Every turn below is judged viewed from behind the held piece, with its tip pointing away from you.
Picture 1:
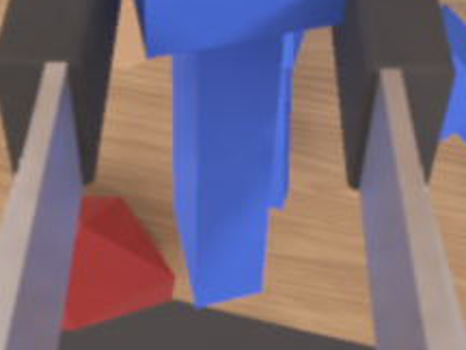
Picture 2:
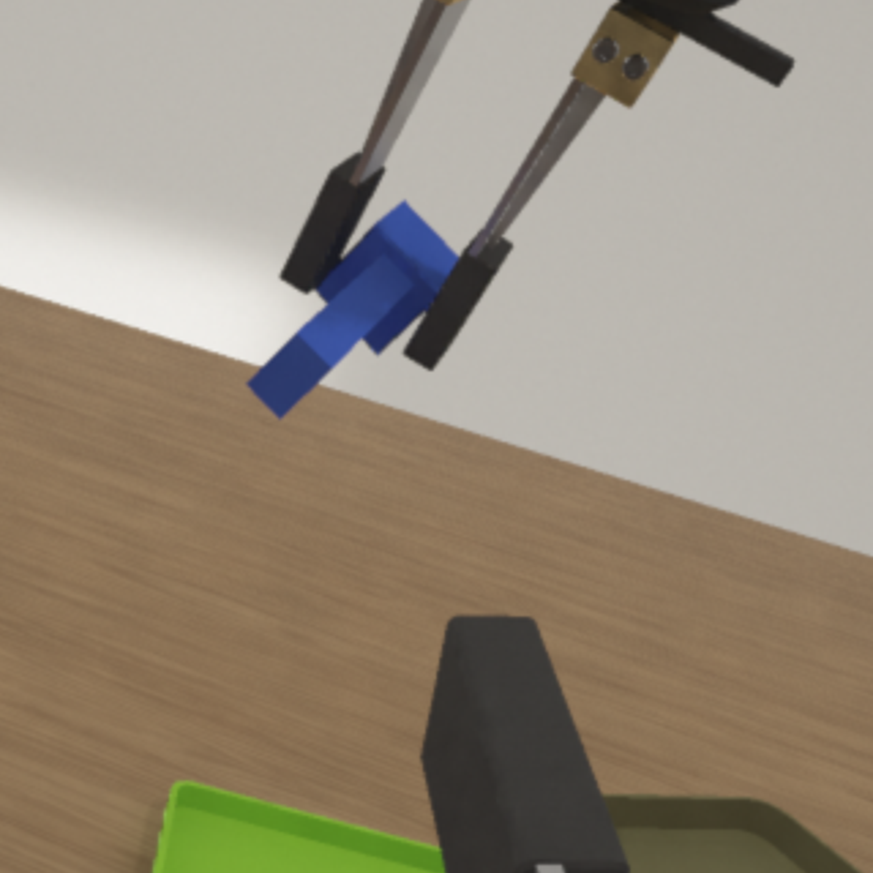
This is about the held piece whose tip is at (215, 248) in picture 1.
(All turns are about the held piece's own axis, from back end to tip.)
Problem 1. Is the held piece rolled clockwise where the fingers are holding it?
no
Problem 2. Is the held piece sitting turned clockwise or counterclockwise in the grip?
counterclockwise
